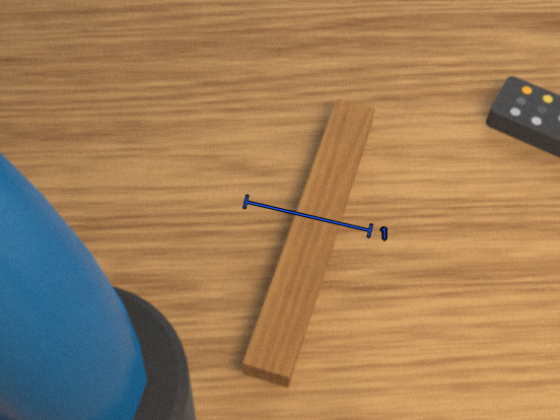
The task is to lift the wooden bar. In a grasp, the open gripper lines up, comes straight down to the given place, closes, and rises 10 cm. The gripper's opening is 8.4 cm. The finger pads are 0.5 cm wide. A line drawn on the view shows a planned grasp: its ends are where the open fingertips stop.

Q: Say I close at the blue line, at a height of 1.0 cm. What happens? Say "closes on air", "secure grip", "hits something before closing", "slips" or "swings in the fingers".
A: secure grip
